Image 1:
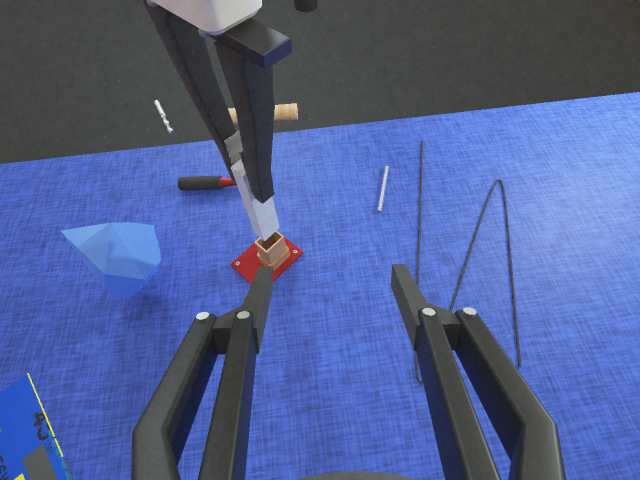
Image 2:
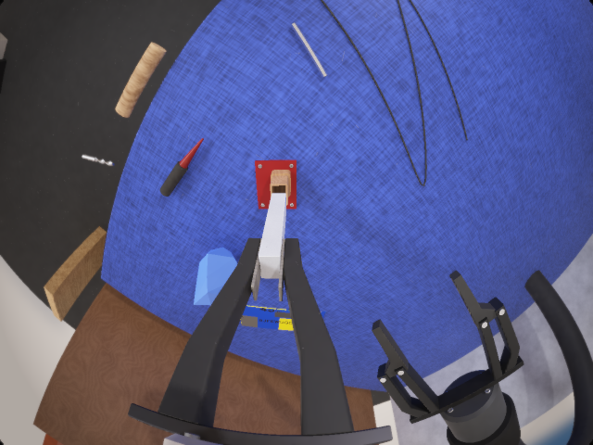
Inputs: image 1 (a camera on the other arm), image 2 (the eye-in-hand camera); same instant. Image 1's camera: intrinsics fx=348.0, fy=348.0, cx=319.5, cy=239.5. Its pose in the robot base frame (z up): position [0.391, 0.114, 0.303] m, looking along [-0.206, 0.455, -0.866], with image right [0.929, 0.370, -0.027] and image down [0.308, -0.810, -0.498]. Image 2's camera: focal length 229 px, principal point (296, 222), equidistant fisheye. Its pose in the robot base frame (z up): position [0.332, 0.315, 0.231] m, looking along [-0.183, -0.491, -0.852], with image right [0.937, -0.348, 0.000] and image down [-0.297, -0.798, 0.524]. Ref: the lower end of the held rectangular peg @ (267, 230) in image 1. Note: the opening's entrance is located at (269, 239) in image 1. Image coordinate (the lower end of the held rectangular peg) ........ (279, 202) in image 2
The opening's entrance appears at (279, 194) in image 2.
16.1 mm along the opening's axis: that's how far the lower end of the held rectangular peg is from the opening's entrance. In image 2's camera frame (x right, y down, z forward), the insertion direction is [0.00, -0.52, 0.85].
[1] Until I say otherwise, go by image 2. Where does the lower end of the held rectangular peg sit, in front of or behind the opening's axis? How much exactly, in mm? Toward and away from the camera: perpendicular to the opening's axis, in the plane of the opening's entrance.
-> In front, 0.3 mm
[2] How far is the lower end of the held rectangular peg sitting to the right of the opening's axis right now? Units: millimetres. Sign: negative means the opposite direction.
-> 1.2
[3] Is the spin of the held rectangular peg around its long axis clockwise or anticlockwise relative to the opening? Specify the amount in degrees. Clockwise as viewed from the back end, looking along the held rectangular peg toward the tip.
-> 0.0 degrees
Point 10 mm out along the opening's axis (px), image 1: (267, 233)
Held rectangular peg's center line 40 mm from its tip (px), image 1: (258, 202)
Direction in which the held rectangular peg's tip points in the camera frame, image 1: [0.03, 0.50, 0.87]
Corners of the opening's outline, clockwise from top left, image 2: (271, 185), (285, 185), (286, 203), (272, 203)
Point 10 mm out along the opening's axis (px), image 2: (278, 199)
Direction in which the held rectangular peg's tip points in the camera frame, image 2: [0.00, -0.52, 0.85]
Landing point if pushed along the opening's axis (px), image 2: (280, 194)
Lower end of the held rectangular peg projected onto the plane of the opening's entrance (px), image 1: (270, 240)
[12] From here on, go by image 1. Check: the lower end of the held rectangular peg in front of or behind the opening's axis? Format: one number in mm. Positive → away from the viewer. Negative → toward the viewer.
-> -1.1
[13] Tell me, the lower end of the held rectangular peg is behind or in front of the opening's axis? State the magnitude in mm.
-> In front, 1.1 mm
